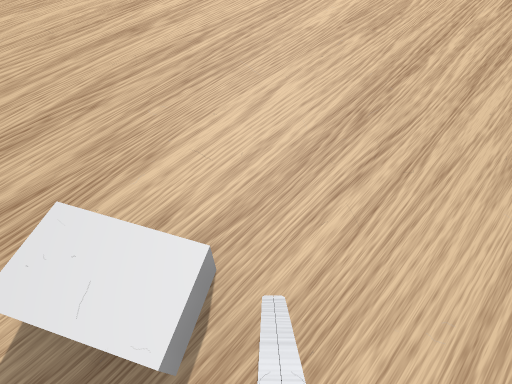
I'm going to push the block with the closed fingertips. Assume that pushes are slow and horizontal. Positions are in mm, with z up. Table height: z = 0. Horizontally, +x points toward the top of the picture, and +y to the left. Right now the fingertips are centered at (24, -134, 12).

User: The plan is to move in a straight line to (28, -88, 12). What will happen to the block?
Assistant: It slides along with almost no turn.
